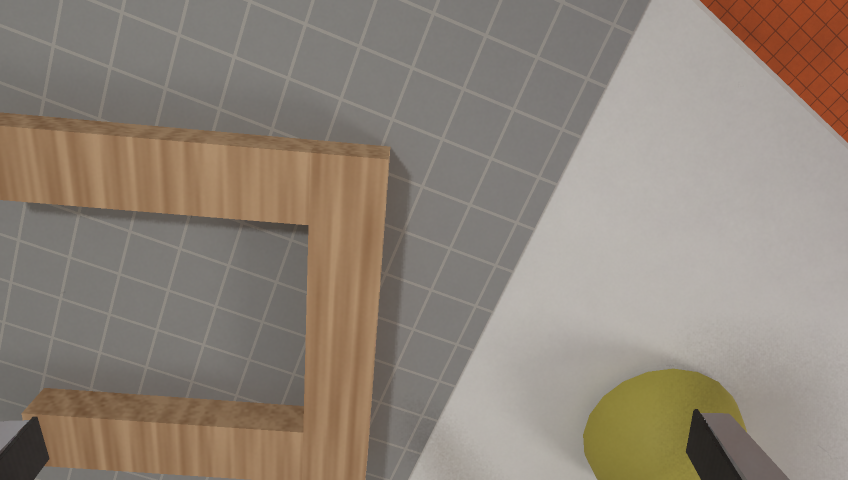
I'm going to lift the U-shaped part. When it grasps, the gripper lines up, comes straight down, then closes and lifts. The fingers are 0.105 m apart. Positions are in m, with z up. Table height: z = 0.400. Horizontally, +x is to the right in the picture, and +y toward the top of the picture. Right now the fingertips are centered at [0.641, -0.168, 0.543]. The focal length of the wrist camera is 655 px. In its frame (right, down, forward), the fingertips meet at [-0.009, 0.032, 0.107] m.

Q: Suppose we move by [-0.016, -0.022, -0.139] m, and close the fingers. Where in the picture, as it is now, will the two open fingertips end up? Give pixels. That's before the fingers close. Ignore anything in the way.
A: [211, 235] and [494, 232]

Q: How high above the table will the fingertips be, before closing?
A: 0.004 m

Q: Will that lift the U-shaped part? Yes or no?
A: Yes

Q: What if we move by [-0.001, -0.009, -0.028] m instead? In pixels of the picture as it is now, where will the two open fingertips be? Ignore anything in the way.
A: [121, 383] and [627, 378]
